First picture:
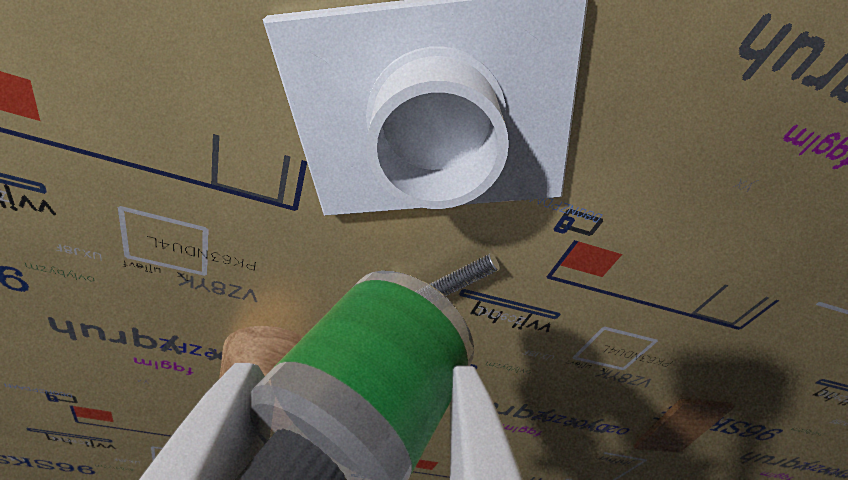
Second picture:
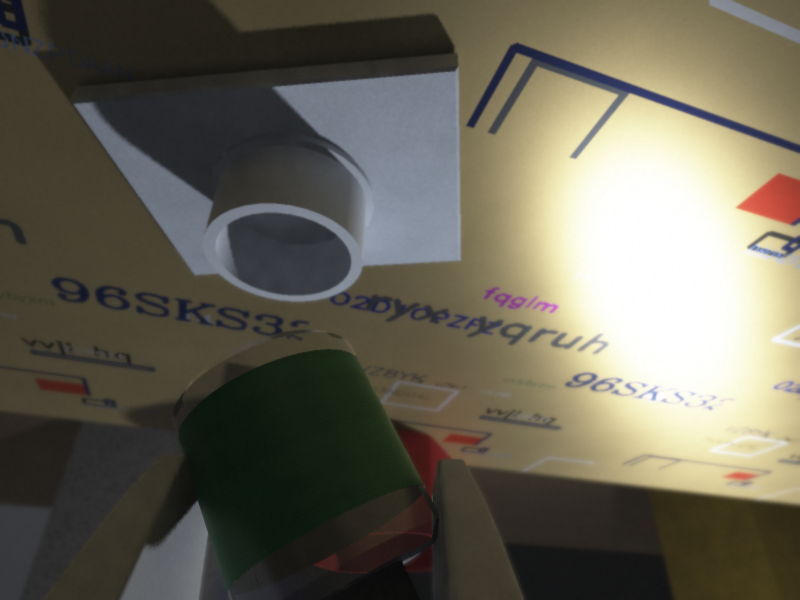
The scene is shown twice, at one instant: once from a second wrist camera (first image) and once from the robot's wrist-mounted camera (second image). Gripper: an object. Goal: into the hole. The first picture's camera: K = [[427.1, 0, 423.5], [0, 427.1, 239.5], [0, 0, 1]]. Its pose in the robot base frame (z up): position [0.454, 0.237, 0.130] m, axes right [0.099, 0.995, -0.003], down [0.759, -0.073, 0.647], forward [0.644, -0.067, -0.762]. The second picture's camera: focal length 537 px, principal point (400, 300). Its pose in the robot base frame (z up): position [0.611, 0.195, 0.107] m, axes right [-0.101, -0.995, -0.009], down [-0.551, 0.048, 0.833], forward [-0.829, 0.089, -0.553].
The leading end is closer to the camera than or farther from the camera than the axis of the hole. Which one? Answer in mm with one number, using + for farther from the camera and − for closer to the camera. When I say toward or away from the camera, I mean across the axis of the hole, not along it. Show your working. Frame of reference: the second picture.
The second picture: leading end at (264, 377), hole at (284, 258)
The first picture: leading end at (414, 321), hole at (437, 151)
Let g be the gap along the axis, d the offset away from the second picture's camera, and s the offset to the right in the second picture
s ≈ -0.2 mm
In the second picture it looks 20.5 mm out along the axis: 0.8 g + 0.6 d = 20.5
In the first picture it looks 37.5 mm out along the axis: 0.48 g - 0.83 d - 0.29 s = 37.5
Solving: g = 41.5 mm, d = -21.1 mm
=> -21.1
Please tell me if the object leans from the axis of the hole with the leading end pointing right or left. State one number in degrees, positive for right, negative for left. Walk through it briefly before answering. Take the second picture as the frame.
Leading end at (264, 377)
30 mm back along its center line: (336, 549)
If it were straight, that would be at (232, 574)
The difference has a component of 99.9 px right
At about 7.11 px/mm, that's 99.9 / 7.11 = 14.1 mm
Its rear end leans asin(14.1 / 30) = 28° that way, so its leading end points left
=> -28
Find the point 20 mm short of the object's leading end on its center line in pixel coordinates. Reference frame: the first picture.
(364, 389)
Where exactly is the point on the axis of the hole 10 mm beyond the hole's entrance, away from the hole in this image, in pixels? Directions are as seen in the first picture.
(438, 171)
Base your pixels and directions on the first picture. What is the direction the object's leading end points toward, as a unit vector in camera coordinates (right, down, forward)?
[0.47, -0.52, 0.71]
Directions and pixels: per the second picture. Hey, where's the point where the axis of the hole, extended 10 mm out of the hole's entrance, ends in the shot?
(279, 292)
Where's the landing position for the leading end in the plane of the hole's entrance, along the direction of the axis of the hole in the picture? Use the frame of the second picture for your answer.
(293, 199)
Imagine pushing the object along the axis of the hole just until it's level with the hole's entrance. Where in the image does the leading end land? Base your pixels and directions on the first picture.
(417, 212)
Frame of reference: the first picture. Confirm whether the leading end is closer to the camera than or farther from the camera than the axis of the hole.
Farther
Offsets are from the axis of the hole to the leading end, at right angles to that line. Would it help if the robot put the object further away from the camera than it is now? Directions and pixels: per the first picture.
No
